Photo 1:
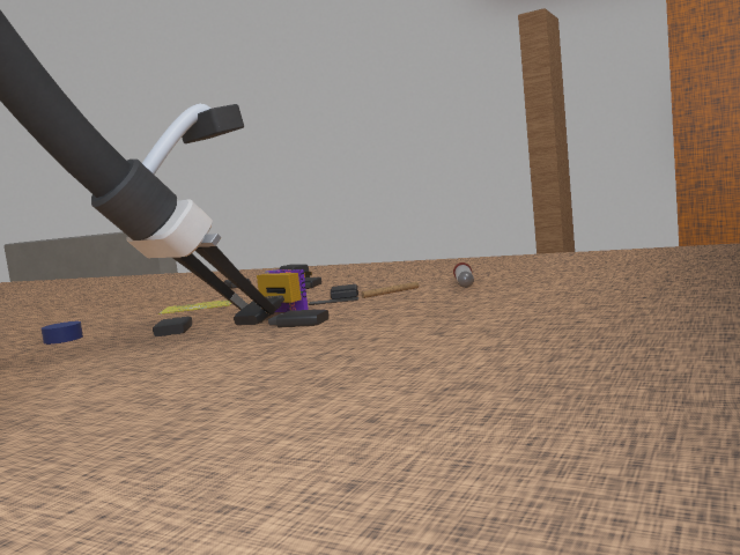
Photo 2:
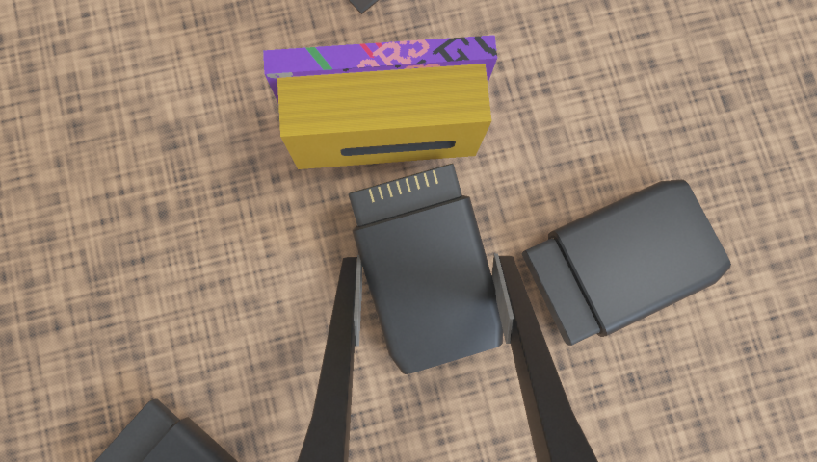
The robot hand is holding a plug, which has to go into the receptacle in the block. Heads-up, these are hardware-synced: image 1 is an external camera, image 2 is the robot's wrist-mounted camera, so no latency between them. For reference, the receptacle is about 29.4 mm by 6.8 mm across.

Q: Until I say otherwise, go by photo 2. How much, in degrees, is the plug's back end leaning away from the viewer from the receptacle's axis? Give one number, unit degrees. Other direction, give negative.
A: 15
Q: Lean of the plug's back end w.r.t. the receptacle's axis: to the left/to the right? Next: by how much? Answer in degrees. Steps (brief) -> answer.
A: Leading end at (400, 178)
50 mm back along its center line: (450, 353)
If it were straight, that would be at (416, 368)
The difference has a component of 36.6 px to the right
At about 3.79 px/mm, that's 36.6 / 3.79 = 9.7 mm
Its back end leans asin(9.7 / 50) = 11° that way, so its leading end points to the left
So: Right, 11°
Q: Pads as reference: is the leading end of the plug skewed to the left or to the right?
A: Left
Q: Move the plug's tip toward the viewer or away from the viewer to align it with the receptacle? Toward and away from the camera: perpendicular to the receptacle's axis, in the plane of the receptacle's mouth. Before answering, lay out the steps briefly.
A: Photo 2: leading end at (400, 178), receptacle at (398, 148)
Photo 1: leading end at (272, 298), receptacle at (275, 290)
Let g be the gap along the axis, d the offset away from photo 2's camera, and s the offset to the right in photo 2
s ≈ -0.1 mm
In photo 2 it looks 7.9 mm out along the axis: 0.96 g + 0.29 d = 7.9
In photo 1 it looks 7.9 mm across the axis (down is positive): 0.99 d + 0.13 s = 7.9
Solving: g = 5.8 mm, d = 8.0 mm
So: Toward
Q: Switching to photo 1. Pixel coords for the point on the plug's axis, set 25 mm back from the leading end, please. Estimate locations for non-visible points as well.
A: (259, 309)
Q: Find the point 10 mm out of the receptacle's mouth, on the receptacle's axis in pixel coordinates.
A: (268, 291)
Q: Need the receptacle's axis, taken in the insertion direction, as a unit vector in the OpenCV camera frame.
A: [0.62, -0.16, 0.76]
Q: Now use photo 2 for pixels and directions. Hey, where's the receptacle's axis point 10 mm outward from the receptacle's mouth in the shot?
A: (401, 186)
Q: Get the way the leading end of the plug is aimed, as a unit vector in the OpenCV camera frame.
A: [-0.28, -0.96, -0.10]
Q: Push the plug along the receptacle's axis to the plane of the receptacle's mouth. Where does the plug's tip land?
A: (398, 157)
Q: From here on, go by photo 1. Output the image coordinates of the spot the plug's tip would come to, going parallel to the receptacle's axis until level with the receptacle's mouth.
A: (276, 297)
